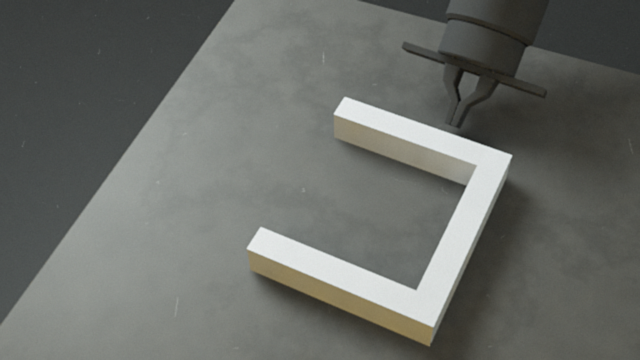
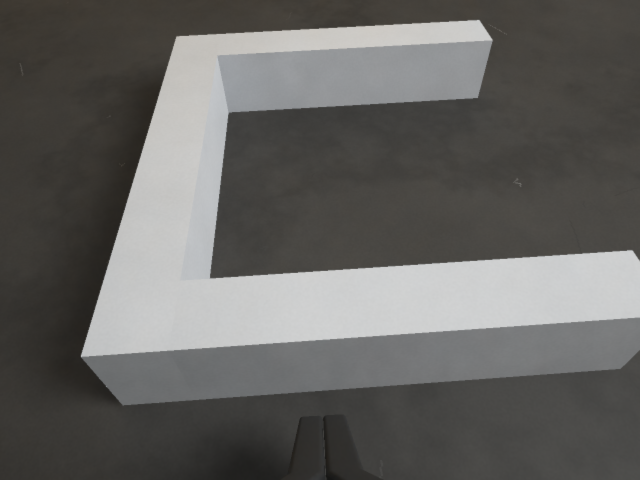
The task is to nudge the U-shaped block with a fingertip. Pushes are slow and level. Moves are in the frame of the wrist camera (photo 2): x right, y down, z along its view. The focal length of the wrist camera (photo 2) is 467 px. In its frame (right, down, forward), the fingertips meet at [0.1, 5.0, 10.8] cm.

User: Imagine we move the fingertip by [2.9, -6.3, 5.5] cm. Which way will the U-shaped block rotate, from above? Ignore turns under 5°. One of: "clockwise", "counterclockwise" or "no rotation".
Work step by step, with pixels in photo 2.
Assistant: The push goes from [324, 457] to [407, 203].
In photo 2, it goes mostly up.
The center of mass is at [297, 166].
The push's line passes right of the center of mass.
Pushing up, right of the center of mass, turns it counterclockwise.
Answer: counterclockwise
